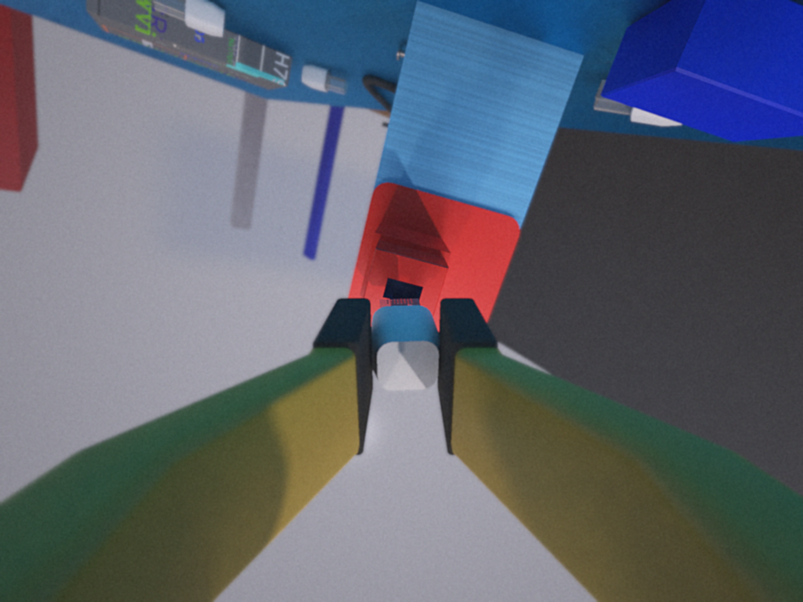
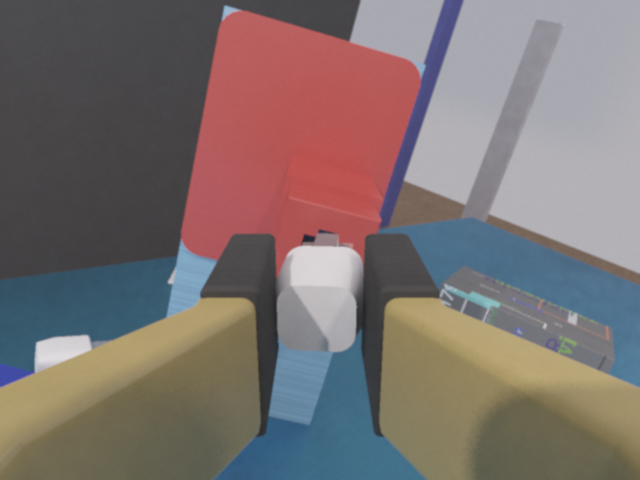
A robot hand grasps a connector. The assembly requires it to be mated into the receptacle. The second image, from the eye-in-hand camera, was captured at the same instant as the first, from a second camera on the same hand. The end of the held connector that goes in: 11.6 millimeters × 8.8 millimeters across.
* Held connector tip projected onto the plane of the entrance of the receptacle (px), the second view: (327, 242)
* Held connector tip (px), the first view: (399, 309)
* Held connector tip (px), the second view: (327, 255)
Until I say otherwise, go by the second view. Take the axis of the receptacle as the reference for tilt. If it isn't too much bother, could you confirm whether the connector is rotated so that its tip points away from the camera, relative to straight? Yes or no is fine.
Yes
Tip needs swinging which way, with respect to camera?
Toward the camera.
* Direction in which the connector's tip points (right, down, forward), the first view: [-0.07, -0.36, 0.93]
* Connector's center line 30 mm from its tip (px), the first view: (406, 358)
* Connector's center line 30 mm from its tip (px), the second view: (317, 310)
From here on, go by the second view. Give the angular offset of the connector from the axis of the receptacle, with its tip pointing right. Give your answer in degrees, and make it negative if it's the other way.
4
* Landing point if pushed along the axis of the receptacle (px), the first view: (399, 299)
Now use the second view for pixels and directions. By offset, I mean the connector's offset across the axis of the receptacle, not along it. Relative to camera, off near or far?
Near
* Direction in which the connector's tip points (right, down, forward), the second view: [0.07, -0.29, 0.96]
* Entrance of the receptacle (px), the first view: (402, 292)
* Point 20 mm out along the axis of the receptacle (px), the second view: (323, 283)
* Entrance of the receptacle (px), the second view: (323, 251)
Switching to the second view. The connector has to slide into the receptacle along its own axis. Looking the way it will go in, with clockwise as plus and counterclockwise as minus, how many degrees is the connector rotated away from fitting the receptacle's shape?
-15°
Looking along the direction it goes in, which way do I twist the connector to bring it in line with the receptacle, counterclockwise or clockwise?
Twist it 15° clockwise.
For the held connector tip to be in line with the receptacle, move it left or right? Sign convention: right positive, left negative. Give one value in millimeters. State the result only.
-1.1
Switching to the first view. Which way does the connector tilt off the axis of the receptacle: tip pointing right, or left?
Left
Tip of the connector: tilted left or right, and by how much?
Left by 4°
